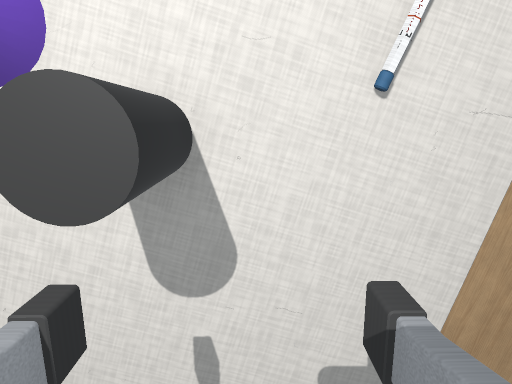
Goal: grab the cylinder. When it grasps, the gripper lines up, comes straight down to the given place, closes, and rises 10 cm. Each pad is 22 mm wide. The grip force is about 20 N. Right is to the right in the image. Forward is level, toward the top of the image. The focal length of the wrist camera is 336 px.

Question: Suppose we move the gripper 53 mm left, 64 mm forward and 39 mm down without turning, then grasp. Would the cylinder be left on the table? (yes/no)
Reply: no

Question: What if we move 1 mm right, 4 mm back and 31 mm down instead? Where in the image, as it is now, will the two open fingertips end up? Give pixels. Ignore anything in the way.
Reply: (124, 285) and (342, 282)

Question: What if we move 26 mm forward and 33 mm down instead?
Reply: (116, 215) and (342, 213)

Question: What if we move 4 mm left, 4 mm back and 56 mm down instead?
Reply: (130, 260) and (318, 258)

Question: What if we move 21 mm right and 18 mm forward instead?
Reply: (143, 266) and (432, 262)
